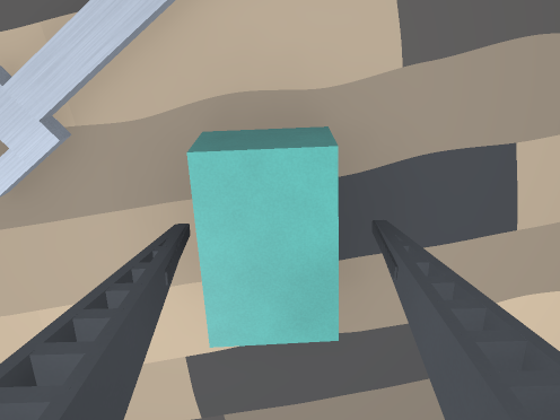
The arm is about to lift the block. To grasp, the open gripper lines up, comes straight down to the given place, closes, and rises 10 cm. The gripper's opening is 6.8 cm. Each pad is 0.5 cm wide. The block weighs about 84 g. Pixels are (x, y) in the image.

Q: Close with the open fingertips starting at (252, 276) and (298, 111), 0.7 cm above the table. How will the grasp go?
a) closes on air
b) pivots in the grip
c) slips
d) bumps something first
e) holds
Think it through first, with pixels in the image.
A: Way in: a finger hits the block at (254, 312).
Answer: d
